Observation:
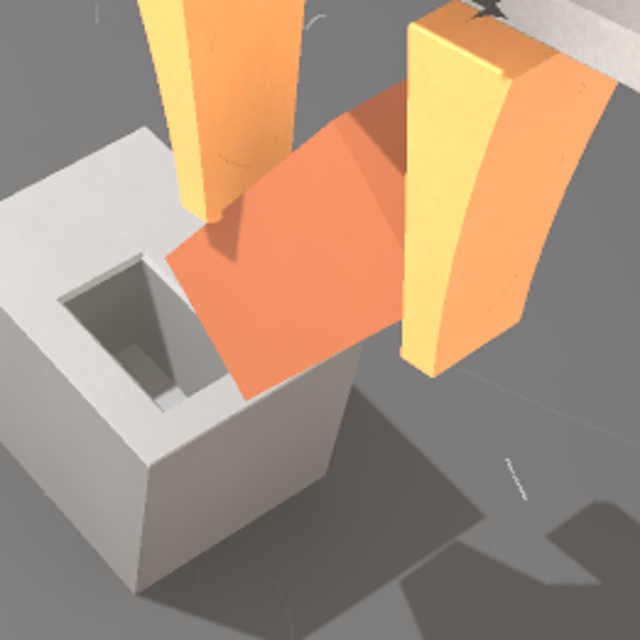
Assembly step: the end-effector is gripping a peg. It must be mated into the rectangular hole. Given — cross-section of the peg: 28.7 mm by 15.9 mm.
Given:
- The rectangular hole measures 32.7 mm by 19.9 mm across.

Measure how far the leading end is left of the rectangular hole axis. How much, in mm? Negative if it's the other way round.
-15.3
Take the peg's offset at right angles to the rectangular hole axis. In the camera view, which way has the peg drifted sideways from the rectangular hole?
To the right
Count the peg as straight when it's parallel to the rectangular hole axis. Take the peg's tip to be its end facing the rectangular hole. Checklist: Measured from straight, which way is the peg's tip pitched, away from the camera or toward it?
The tip is pitched 21.7° away from the camera.
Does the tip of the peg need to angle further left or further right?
Further right
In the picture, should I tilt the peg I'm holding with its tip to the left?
No
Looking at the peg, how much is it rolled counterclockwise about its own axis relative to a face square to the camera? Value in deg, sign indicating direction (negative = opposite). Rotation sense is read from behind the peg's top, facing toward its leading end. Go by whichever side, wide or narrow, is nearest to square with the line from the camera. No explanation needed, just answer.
-2.0
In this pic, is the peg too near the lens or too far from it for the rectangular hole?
Too near
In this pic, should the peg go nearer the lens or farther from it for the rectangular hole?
Farther
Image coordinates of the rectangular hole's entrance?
x=153, y=329
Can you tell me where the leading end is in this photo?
x=239, y=309
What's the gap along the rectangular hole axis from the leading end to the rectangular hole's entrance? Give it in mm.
21.6 mm
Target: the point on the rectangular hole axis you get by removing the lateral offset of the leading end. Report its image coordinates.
x=162, y=249
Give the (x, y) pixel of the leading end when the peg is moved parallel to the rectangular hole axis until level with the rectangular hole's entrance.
x=225, y=388
